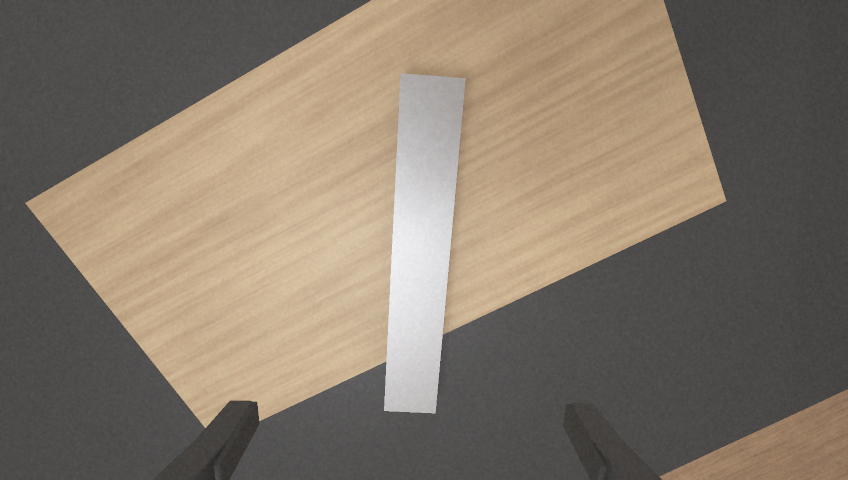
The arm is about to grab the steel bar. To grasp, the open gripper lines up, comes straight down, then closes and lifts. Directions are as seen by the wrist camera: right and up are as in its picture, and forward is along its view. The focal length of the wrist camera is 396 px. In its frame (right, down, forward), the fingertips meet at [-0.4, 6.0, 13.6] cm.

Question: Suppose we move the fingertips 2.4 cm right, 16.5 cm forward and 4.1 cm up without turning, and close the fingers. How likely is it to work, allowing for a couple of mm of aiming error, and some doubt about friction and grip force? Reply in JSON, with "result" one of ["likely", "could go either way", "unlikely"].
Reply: {"result": "could go either way"}
